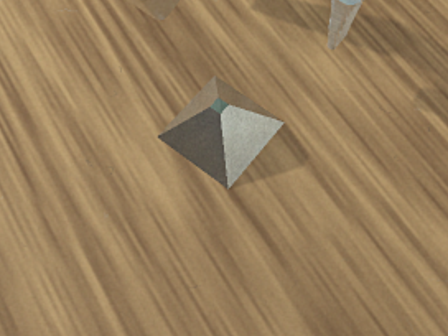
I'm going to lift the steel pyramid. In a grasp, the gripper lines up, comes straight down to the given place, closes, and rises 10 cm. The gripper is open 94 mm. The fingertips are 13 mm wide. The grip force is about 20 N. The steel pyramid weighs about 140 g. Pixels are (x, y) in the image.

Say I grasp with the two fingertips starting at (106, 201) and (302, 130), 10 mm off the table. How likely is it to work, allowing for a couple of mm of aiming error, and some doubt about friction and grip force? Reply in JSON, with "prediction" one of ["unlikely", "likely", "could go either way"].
{"prediction": "unlikely"}
